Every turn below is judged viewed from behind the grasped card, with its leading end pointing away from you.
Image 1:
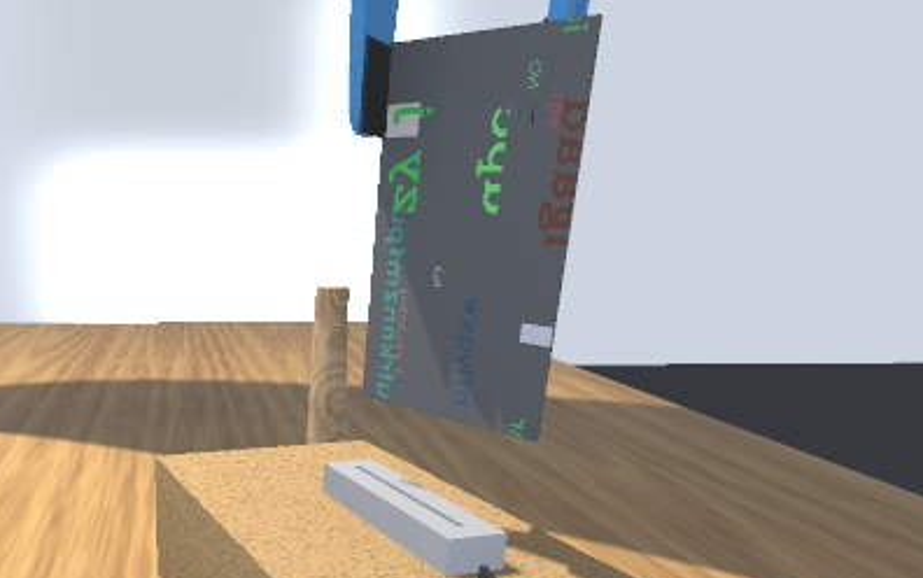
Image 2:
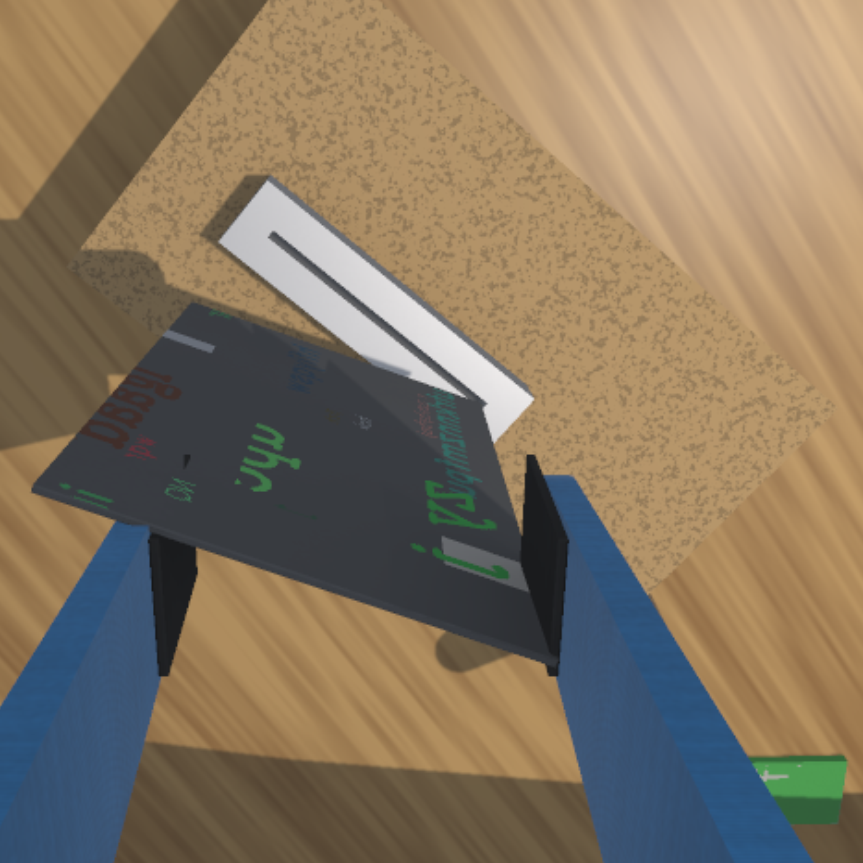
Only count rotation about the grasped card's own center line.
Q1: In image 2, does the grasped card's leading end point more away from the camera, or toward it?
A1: Away
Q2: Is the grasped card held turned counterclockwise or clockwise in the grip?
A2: Clockwise
